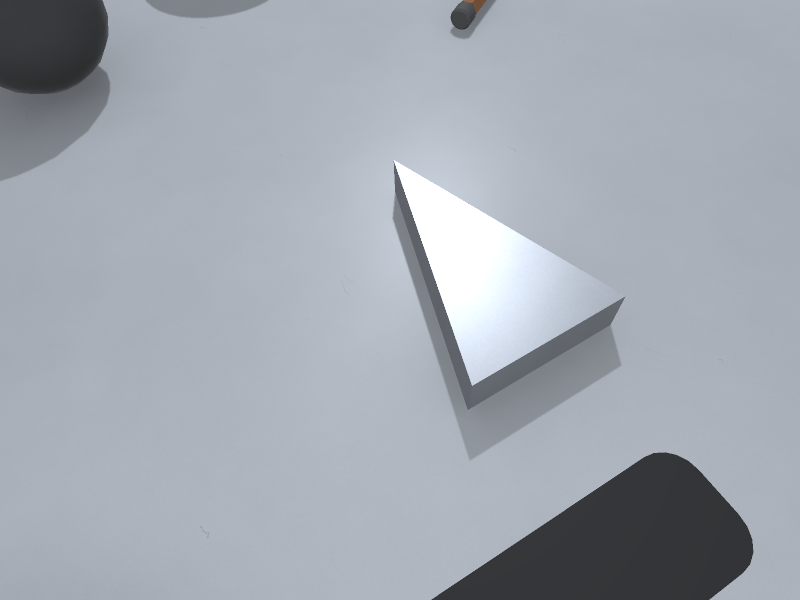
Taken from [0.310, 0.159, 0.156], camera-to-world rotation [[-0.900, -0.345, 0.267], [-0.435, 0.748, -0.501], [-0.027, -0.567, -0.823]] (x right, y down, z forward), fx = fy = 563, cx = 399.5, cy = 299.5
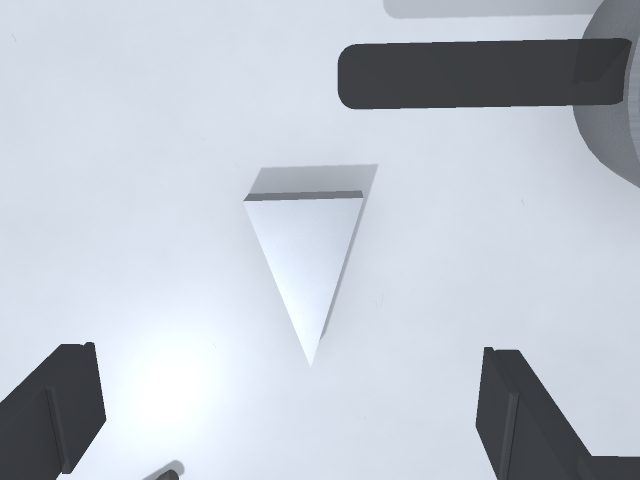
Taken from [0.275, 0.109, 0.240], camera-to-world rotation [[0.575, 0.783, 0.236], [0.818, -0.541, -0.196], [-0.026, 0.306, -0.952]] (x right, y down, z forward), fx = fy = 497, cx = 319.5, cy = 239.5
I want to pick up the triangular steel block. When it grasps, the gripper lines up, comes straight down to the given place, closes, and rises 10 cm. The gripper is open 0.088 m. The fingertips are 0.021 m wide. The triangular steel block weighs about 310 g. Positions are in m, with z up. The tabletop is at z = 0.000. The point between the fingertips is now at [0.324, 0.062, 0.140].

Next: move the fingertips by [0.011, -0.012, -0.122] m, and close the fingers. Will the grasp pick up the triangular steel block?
No.

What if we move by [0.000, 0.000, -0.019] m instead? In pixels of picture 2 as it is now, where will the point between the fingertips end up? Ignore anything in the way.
[294, 342]

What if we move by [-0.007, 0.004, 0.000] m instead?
[284, 353]

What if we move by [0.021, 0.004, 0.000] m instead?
[353, 437]
